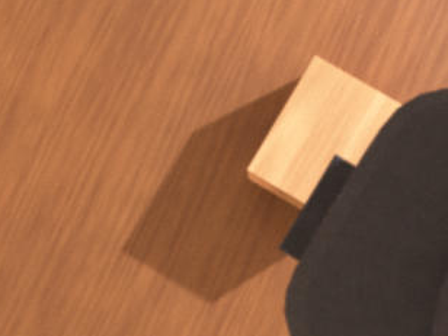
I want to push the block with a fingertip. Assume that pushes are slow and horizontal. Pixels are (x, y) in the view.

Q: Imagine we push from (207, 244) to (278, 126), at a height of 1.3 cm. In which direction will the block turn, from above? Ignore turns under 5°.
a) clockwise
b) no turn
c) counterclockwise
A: a
